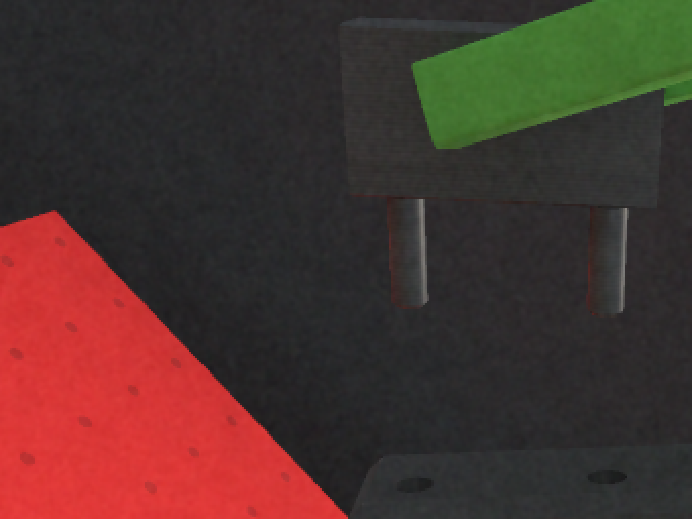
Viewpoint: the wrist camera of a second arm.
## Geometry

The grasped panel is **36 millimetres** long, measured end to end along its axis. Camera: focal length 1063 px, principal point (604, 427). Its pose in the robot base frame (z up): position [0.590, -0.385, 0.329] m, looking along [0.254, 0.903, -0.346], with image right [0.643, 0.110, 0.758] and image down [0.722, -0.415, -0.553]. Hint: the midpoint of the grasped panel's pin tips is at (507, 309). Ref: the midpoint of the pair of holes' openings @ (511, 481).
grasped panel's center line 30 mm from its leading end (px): (507, 78)
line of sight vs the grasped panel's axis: 71°
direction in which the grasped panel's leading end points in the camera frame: [-0.04, 0.91, 0.42]
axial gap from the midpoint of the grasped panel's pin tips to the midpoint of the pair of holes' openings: 23.1 mm
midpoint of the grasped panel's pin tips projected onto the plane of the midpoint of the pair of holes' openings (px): (515, 467)
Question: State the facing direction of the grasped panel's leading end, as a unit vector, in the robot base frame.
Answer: [0.74, 0.00, -0.67]
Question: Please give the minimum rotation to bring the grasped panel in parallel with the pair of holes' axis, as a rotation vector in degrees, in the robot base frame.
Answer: [-4, -4, -4]
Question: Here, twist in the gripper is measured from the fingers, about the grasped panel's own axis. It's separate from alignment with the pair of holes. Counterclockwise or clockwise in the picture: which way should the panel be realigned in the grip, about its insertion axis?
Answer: clockwise
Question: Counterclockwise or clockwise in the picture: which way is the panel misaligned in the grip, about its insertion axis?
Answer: counterclockwise
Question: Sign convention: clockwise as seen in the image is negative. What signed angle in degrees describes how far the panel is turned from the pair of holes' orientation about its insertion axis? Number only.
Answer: -5
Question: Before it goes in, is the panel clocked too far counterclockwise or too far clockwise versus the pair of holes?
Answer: clockwise
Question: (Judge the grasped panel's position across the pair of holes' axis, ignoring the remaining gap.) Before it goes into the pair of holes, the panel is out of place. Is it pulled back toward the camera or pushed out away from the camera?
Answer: Pushed out
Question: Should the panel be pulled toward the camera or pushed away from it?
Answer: pulled
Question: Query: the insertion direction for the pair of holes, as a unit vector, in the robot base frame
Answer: [0.78, -0.11, -0.62]
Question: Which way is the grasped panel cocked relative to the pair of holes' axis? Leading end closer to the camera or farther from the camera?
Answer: farther
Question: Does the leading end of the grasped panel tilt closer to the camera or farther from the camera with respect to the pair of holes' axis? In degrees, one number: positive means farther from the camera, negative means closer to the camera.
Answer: 7
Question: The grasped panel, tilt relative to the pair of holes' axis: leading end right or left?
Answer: left
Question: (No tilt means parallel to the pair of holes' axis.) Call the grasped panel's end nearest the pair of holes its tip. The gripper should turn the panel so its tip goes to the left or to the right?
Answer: So the tip goes to the right.
